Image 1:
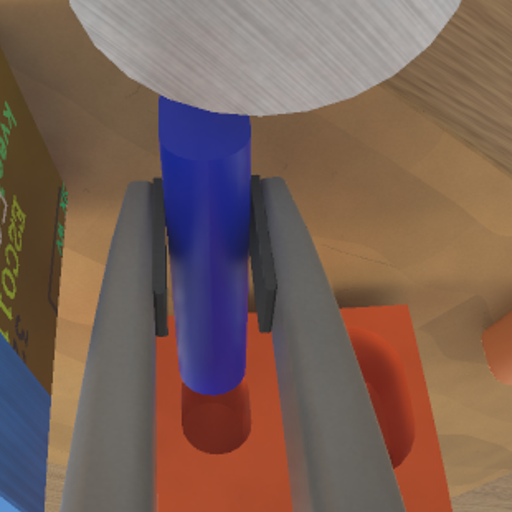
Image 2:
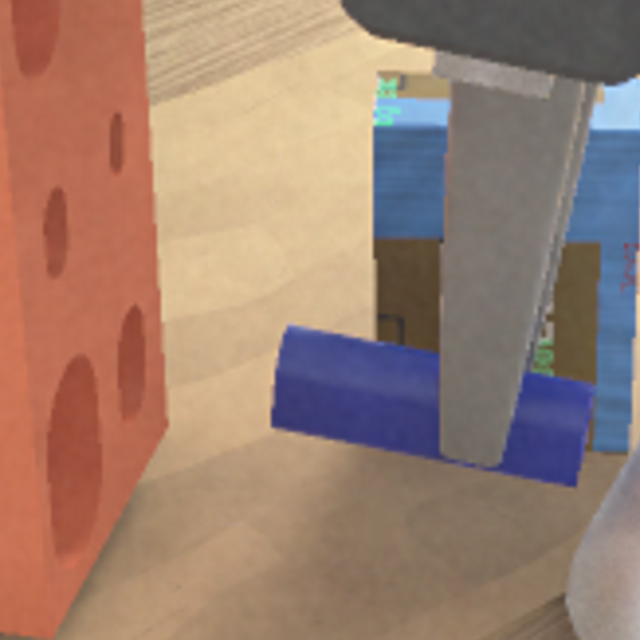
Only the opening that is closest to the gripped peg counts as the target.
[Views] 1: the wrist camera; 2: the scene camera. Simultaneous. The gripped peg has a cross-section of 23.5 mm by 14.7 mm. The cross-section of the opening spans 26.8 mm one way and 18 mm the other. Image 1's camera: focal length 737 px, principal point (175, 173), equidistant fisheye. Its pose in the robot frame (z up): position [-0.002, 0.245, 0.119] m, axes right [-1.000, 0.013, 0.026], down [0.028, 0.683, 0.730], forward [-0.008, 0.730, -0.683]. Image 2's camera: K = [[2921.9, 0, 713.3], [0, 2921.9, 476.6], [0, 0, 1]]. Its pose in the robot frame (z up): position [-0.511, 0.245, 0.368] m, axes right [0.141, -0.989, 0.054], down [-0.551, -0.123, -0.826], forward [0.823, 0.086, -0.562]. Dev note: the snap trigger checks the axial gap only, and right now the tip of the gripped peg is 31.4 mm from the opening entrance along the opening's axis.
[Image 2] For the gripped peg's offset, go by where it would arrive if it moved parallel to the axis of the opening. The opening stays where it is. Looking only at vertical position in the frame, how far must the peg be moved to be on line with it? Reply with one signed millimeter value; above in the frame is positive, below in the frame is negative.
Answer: -1.6 mm
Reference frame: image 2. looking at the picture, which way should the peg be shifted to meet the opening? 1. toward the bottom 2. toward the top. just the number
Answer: 1
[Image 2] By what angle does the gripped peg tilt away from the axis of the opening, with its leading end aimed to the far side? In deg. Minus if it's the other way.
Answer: -5
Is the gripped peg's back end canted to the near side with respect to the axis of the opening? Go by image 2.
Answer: no
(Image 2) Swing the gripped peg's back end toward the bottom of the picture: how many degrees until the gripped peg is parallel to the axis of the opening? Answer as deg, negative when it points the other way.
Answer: -4
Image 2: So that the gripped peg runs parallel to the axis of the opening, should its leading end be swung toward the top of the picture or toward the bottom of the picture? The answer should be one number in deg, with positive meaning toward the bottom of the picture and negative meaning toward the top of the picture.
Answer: +4
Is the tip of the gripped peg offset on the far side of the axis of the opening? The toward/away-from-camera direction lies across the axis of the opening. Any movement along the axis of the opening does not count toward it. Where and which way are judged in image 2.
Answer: yes
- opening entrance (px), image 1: (215, 407)
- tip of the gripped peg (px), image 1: (211, 351)
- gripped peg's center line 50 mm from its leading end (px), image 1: (205, 183)
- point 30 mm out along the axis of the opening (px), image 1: (220, 351)
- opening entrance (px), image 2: (131, 365)
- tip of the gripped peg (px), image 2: (280, 376)
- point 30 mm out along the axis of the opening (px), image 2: (271, 383)
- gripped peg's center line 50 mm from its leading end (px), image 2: (516, 422)
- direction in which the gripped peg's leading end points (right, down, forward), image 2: [-0.98, -0.19, -0.01]
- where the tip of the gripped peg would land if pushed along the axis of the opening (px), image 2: (134, 358)
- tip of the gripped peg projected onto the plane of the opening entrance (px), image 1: (208, 409)
